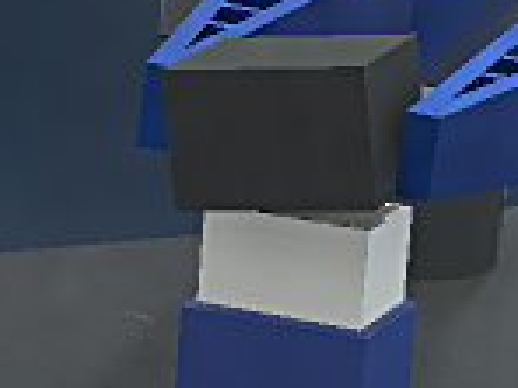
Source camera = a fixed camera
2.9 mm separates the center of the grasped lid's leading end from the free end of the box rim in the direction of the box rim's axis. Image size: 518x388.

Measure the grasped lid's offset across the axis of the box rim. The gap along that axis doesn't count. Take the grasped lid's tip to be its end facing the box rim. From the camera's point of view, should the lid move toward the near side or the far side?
Toward the far side.
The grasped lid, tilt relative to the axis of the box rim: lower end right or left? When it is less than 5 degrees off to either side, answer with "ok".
right
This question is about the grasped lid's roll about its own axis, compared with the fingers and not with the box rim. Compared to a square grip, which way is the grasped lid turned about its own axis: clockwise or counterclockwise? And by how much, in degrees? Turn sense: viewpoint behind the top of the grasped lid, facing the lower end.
clockwise, 4 degrees
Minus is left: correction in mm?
0.8 mm
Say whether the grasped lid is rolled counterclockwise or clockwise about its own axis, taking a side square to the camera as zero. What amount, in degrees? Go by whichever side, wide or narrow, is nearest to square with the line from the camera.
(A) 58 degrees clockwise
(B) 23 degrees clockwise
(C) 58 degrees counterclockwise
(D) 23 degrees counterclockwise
B
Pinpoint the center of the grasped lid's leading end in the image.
(305, 190)
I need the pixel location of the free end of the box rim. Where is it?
(310, 205)
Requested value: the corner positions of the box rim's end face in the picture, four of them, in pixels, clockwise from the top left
(205, 203), (256, 181), (411, 207), (369, 231)
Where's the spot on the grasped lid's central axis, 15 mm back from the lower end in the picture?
(293, 72)
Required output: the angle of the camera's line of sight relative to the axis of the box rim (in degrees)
76 degrees
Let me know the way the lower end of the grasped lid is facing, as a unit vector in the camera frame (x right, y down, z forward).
[0.06, 0.97, 0.22]
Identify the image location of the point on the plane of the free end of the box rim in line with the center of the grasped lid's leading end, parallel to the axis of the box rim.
(303, 213)
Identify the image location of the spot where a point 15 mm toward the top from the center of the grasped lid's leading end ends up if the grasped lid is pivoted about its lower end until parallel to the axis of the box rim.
(315, 72)
